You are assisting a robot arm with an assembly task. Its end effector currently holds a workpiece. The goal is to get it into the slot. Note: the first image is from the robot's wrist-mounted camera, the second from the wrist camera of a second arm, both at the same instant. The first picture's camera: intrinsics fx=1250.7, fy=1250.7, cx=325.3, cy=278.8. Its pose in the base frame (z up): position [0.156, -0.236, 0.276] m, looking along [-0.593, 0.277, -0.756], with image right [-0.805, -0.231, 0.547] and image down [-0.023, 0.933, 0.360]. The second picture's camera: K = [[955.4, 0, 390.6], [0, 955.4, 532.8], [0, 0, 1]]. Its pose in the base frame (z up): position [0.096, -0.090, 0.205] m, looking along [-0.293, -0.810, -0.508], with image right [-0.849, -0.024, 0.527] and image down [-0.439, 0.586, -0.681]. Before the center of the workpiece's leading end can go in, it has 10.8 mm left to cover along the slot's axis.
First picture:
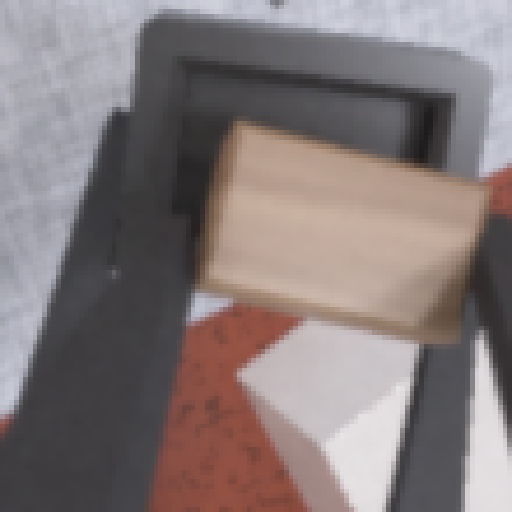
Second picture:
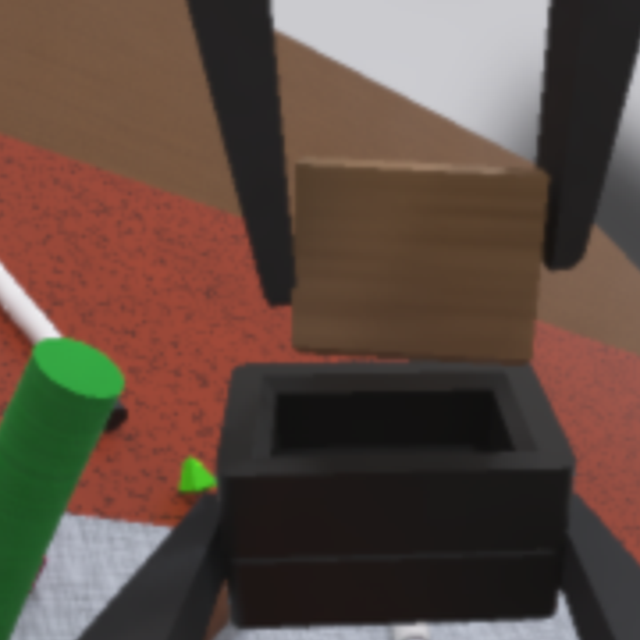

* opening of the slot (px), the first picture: (302, 174)
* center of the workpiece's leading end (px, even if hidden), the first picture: (317, 247)
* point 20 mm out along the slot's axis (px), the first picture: (310, 204)
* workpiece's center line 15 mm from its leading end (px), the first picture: (338, 238)
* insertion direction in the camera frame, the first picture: [-0.06, -0.25, 0.97]
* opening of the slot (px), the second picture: (389, 410)
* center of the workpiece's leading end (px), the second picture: (412, 354)
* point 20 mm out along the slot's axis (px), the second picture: (391, 263)
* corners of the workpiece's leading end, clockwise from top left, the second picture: (299, 353), (314, 344), (512, 355), (523, 366)
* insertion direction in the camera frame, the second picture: [-0.01, 0.84, 0.54]
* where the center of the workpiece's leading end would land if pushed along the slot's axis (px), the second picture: (410, 433)
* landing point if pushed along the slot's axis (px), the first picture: (312, 228)
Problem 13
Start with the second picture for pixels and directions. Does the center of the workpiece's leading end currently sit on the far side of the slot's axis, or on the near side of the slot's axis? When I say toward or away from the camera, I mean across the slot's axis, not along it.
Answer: near side
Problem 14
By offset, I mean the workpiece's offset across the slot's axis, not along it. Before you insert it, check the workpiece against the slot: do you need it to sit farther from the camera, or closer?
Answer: Farther
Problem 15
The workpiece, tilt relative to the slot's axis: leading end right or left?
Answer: left
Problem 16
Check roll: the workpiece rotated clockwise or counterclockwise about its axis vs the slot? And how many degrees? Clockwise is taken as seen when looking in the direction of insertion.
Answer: 6.6° clockwise
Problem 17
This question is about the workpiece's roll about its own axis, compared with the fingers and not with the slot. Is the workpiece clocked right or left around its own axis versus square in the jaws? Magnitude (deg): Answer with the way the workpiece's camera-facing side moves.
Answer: 13.3° left
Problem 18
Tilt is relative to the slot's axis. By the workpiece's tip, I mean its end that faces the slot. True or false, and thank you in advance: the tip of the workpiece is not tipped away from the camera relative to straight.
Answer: True
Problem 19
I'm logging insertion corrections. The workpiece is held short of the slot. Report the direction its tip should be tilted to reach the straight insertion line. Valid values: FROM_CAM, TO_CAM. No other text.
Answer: FROM_CAM
